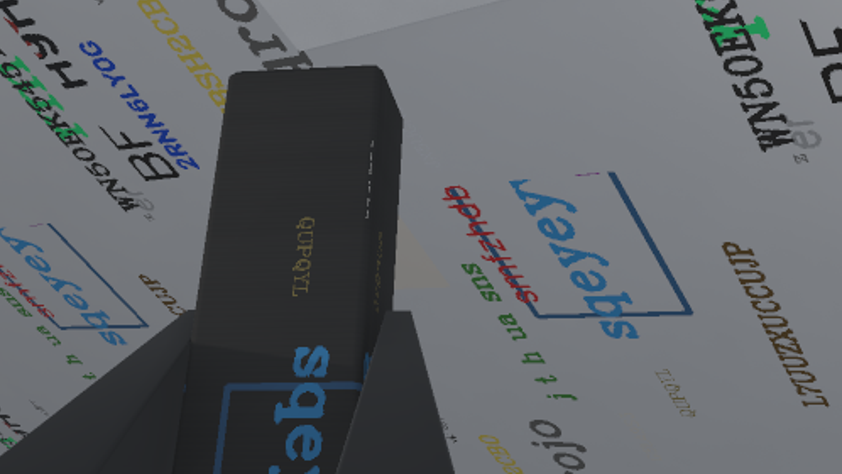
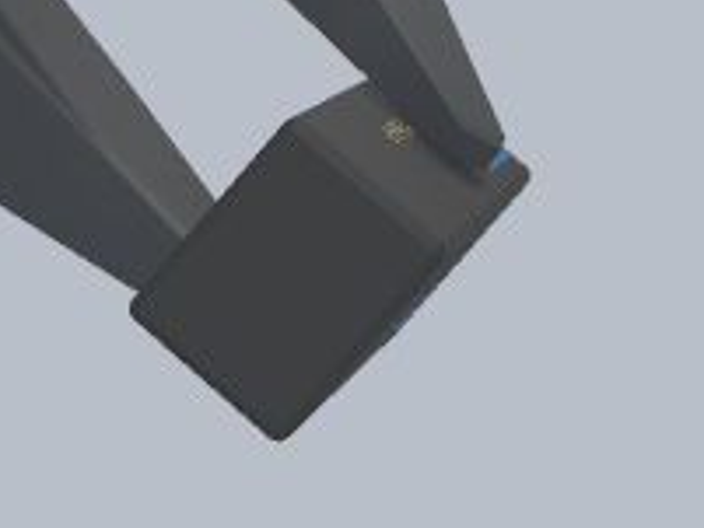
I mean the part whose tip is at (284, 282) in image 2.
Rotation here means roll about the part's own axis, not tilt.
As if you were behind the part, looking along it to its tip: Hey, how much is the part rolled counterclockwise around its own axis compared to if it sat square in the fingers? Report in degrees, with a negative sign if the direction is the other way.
5

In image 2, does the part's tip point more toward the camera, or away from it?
Toward
